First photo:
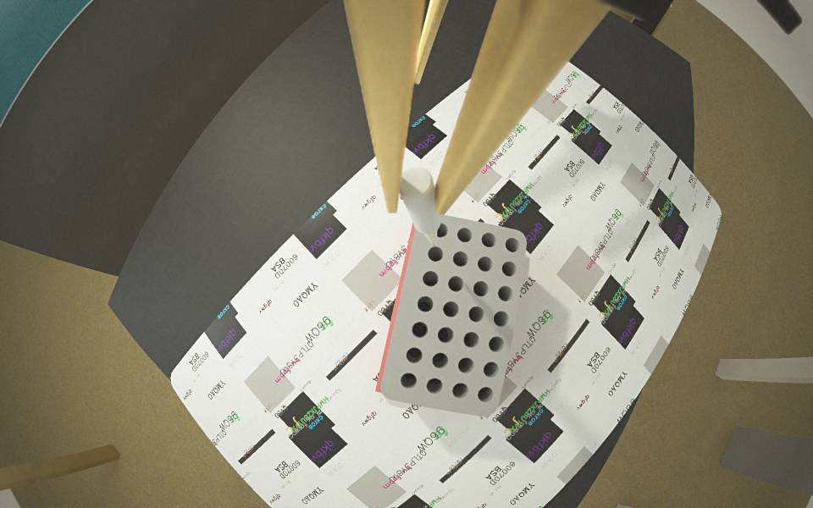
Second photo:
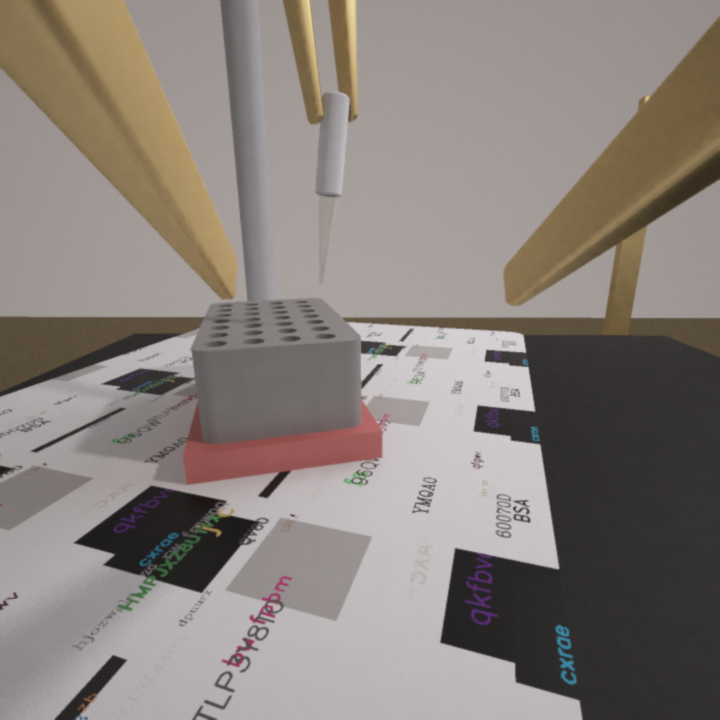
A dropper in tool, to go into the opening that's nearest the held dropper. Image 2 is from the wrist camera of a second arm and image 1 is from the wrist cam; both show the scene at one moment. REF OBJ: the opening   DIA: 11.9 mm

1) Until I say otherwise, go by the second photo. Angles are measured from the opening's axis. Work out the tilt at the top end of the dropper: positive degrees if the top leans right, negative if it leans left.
+7°
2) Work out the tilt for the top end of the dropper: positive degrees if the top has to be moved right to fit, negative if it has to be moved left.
-7°
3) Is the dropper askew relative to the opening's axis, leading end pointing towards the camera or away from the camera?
Towards
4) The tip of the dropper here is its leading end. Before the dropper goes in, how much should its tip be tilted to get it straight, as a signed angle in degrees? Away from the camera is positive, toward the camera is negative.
+3°
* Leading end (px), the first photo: (434, 244)
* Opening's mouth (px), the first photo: (435, 253)
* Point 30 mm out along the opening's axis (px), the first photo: (437, 243)
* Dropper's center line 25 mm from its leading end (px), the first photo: (431, 234)
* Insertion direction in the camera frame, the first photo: [0.04, 0.23, 0.97]
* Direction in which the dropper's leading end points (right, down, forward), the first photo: [0.16, 0.23, 0.96]
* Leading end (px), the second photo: (321, 284)
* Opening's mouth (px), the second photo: (319, 328)
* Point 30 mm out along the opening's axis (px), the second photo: (317, 278)
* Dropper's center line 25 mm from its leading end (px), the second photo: (324, 240)
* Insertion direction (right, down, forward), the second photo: [0.01, 0.96, 0.29]
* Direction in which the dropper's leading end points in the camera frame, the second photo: [-0.10, 0.97, 0.24]
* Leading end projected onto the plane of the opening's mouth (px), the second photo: (322, 328)
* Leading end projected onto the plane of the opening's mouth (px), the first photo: (433, 253)
